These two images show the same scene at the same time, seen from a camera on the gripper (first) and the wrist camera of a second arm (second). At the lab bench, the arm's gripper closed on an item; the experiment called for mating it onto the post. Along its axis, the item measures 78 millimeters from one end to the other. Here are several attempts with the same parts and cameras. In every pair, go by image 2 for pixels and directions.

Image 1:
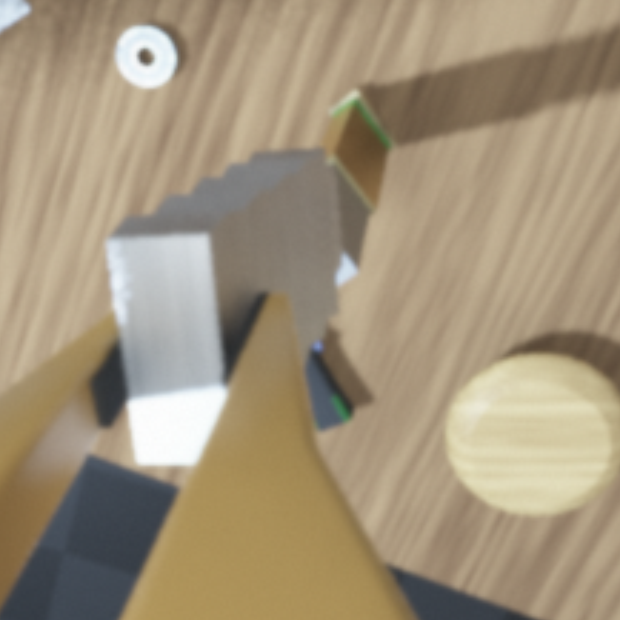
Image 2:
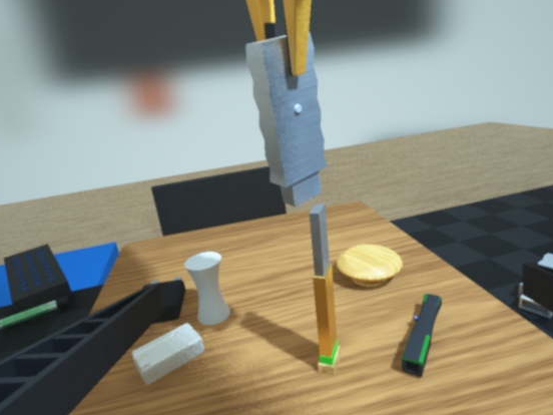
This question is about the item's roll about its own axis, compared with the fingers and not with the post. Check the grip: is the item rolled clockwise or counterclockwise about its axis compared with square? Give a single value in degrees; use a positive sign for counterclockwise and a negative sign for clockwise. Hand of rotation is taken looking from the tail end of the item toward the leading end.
0
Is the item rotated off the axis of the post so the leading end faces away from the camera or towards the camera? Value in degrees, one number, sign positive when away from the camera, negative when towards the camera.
8
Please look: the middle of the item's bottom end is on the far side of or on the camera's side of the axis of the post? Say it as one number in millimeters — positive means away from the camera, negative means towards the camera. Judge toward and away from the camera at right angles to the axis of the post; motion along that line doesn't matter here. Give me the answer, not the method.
-6
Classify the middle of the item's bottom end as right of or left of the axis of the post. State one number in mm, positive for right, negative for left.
-7
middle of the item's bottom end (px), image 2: (302, 197)
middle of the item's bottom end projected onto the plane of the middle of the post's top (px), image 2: (304, 213)

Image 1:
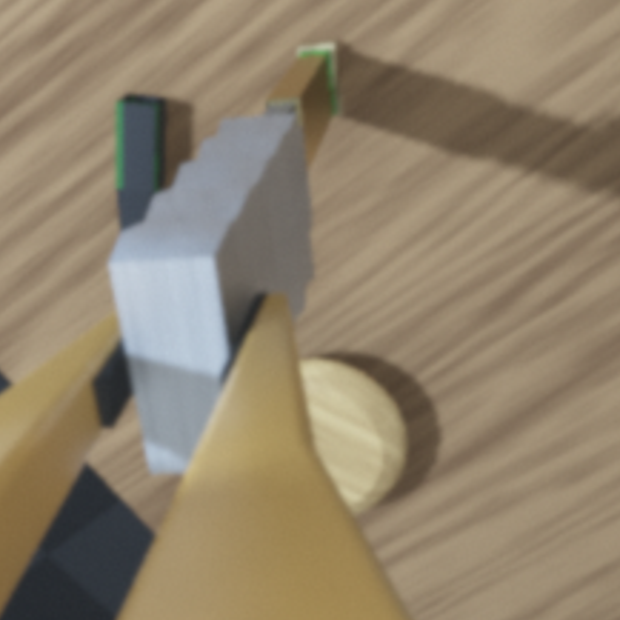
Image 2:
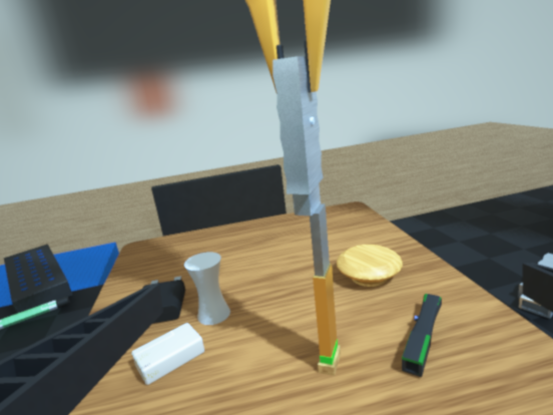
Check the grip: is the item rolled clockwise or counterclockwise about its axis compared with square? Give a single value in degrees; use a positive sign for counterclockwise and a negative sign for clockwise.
0
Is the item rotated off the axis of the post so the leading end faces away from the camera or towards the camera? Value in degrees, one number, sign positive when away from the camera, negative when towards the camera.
0
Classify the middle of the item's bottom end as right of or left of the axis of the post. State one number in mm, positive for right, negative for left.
-5
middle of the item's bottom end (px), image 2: (307, 209)
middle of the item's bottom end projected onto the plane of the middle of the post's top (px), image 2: (307, 209)
